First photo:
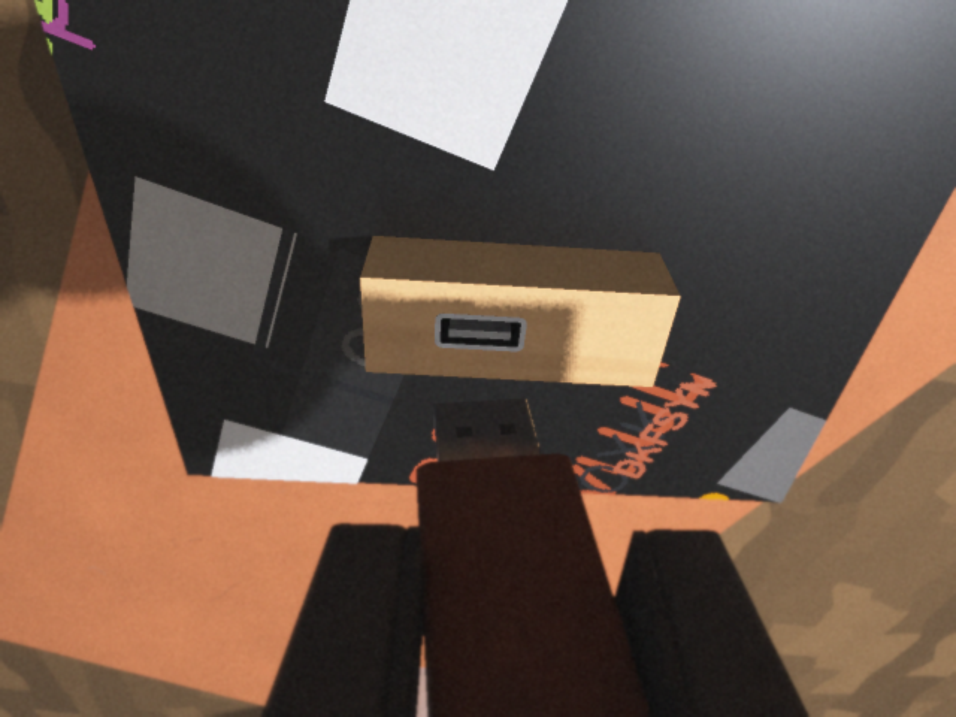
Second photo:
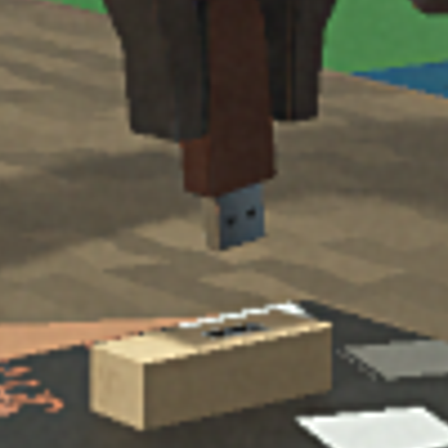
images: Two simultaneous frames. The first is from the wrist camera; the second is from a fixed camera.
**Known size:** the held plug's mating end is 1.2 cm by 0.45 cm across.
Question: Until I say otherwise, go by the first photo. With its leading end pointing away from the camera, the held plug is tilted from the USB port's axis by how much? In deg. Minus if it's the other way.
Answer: 0
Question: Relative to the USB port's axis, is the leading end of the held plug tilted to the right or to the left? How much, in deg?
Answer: left, 7°
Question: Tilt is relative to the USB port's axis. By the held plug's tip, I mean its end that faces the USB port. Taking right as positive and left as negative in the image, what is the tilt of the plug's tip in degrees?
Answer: -7°
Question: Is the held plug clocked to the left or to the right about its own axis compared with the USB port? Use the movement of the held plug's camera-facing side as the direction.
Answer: left
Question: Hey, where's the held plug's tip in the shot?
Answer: x=480, y=412
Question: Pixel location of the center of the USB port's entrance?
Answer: x=480, y=332
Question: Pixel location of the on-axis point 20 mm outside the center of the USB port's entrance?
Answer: x=480, y=422
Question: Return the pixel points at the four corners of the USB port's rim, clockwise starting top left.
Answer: x=440, y=317, x=521, y=322, x=518, y=347, x=439, y=343
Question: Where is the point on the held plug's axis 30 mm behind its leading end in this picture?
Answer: x=518, y=631
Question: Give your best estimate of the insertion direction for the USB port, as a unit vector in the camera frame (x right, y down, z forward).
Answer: [0.00, -0.61, 0.79]
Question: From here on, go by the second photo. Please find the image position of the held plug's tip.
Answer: x=236, y=243
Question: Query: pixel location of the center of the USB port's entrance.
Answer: x=235, y=331
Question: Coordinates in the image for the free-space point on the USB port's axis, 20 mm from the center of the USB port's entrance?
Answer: x=236, y=233
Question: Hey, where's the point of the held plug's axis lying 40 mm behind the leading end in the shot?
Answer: x=218, y=46
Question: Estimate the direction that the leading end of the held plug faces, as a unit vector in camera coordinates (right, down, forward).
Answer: [0.13, 0.92, 0.36]
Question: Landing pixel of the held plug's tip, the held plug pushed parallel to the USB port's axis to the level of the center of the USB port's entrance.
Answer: x=235, y=331
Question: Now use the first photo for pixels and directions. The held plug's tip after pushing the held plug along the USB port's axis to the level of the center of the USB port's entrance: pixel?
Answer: x=480, y=332
